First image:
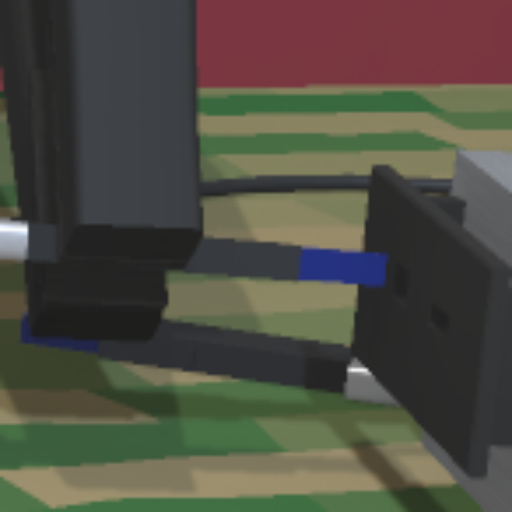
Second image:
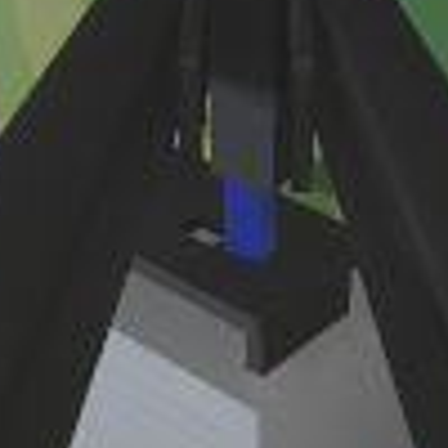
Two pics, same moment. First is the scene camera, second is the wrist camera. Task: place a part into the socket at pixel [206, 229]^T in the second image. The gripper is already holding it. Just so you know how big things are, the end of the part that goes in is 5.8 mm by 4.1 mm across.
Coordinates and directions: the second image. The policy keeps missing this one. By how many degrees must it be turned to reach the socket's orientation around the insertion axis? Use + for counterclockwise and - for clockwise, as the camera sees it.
-12°

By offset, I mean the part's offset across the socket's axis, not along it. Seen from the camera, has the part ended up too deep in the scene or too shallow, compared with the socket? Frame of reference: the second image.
Too shallow

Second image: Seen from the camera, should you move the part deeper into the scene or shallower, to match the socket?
Deeper

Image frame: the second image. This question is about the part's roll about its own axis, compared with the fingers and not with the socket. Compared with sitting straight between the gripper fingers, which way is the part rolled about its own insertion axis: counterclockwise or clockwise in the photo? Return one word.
clockwise

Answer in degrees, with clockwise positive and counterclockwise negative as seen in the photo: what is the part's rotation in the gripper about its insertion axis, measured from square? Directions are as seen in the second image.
+30°

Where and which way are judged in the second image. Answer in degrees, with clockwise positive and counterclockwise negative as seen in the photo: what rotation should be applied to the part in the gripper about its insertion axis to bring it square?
-30°

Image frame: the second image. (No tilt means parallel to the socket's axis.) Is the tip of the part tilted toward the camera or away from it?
away

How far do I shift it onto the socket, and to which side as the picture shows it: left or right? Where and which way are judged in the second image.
6.1 mm to the left

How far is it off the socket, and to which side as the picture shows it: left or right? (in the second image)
6.1 mm to the right

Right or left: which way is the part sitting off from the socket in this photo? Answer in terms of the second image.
right
